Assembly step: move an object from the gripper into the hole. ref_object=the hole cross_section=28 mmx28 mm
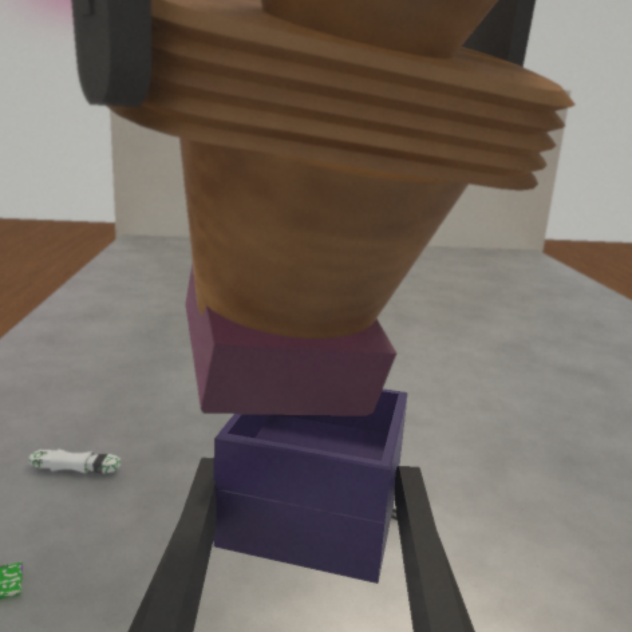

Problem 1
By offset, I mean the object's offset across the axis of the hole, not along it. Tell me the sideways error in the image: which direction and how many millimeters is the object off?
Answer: Left, 9 mm

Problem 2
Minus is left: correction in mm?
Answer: 9 mm

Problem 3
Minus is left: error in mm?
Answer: -9 mm

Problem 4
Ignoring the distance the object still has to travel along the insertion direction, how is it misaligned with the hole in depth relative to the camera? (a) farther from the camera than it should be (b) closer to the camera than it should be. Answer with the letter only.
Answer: b

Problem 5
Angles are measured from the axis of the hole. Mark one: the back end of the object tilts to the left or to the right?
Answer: right

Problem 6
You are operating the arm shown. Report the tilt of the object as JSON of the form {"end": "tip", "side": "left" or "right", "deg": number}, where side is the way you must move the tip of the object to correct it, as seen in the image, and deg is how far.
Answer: {"end": "tip", "side": "right", "deg": 11}

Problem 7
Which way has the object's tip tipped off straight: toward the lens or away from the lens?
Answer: Away from the lens, by 14°.

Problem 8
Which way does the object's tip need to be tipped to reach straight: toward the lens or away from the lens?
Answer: Toward the lens, by 14°.

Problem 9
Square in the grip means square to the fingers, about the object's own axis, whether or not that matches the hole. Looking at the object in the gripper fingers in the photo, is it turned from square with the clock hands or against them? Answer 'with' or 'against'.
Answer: with

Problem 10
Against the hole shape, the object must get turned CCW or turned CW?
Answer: CW
